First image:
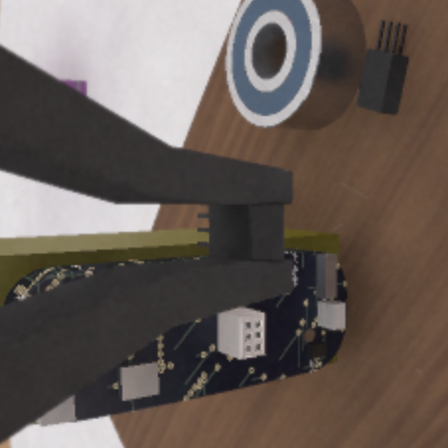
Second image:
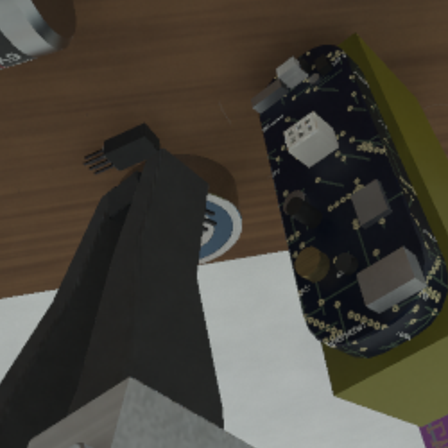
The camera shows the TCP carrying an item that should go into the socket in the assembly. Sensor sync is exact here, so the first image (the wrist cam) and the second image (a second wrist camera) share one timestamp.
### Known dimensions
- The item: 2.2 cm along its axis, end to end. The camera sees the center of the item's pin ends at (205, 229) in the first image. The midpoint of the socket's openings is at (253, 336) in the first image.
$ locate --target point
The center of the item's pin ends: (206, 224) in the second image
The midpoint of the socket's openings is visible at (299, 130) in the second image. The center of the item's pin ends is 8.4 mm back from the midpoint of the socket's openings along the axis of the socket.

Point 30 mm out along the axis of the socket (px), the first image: (355, 368)
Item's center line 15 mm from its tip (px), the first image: (245, 231)
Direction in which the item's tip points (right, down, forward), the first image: [-0.54, 0.01, 0.84]
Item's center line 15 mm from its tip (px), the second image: (151, 205)
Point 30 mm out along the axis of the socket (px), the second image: (209, 58)
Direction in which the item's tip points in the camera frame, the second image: [0.60, 0.37, 0.71]
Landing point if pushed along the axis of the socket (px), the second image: (232, 239)
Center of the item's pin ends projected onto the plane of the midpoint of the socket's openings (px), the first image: (182, 226)

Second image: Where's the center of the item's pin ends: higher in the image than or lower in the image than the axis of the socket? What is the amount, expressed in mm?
29.2 mm lower

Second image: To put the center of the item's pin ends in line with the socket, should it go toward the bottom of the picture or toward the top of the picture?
Up

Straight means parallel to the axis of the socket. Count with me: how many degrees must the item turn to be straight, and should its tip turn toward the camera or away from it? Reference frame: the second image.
4 degrees, toward the camera.

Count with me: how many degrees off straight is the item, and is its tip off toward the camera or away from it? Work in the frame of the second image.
4 degrees, away from the camera.

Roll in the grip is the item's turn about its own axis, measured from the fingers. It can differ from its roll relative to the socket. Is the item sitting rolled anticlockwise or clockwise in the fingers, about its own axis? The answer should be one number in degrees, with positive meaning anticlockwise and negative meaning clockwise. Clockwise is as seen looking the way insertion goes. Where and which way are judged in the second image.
0

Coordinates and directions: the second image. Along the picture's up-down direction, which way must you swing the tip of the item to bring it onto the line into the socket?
Downward

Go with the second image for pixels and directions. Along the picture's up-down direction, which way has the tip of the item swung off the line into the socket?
Upward

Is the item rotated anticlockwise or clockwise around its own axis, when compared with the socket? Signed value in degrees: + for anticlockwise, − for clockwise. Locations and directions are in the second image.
-1

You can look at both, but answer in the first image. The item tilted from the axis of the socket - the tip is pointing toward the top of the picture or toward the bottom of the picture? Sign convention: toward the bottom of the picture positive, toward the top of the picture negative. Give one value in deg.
1
